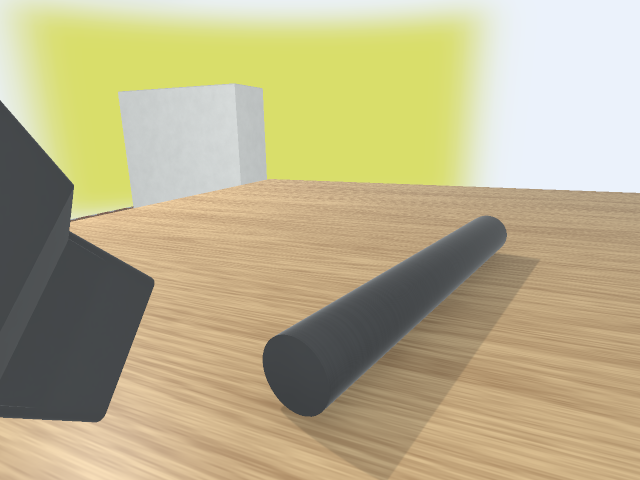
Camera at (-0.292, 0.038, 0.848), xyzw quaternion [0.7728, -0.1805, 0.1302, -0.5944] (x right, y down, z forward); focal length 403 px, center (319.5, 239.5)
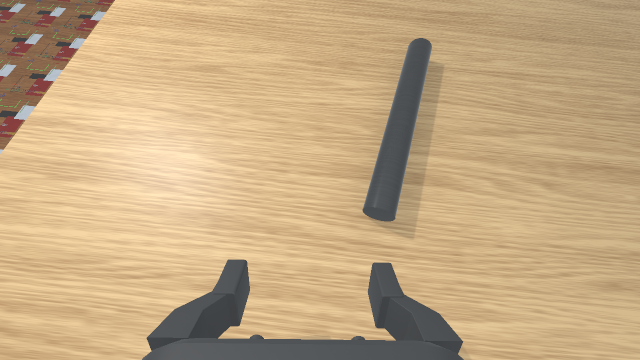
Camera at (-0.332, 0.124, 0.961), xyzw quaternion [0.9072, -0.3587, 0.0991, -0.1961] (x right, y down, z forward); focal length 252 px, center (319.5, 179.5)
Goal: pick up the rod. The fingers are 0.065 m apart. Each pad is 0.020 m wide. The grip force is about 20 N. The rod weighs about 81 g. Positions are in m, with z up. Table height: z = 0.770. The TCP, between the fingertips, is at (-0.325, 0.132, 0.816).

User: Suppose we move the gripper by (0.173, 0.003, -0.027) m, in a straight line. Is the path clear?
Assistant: No

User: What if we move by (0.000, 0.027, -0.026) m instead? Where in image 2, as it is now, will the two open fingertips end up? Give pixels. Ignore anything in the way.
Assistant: (232, 247) and (331, 249)

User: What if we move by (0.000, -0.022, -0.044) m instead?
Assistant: (283, 307) and (380, 308)

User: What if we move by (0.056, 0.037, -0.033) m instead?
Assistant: (288, 188) and (372, 190)

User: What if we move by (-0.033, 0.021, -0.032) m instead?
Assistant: (196, 293) and (299, 295)

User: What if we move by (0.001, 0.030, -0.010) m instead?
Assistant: (223, 237) and (330, 239)

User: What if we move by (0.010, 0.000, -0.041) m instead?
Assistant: (273, 270) and (366, 271)

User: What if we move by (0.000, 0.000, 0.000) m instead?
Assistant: (249, 275) and (370, 277)
